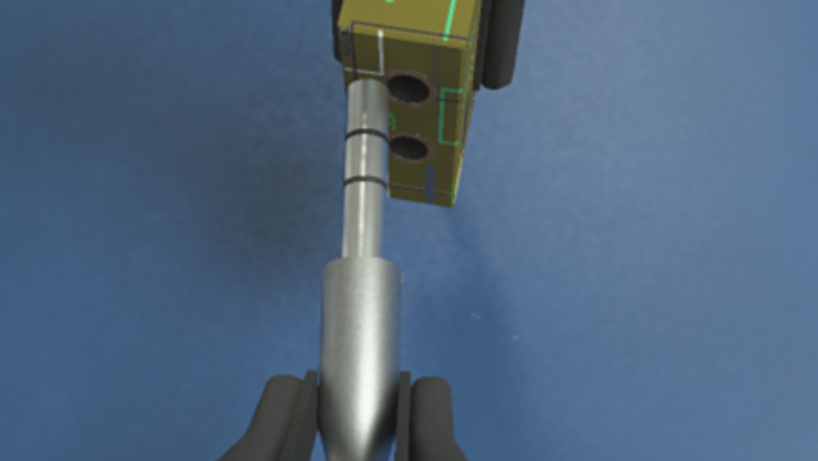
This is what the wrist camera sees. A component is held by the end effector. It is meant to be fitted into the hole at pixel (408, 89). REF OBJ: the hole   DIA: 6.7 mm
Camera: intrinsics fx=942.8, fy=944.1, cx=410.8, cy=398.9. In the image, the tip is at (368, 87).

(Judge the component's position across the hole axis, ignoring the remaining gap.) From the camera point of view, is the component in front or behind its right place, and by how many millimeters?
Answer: In front, 3 mm
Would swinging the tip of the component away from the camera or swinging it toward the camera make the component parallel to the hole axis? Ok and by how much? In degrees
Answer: 0 degrees
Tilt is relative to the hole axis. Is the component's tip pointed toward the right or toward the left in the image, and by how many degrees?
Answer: Toward the left, 10°
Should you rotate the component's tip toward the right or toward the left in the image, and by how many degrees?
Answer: Toward the right, 10°
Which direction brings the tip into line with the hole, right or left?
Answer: right
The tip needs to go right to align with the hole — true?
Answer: yes
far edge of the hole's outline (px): (404, 102)
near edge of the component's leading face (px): (370, 78)
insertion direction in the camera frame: [0.18, -0.93, 0.32]
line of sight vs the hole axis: 54 degrees
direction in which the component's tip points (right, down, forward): [0.01, -0.96, 0.29]
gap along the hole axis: 3 mm
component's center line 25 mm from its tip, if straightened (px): (333, 235)
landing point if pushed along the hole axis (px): (372, 68)
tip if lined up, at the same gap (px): (403, 107)
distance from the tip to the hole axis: 6 mm
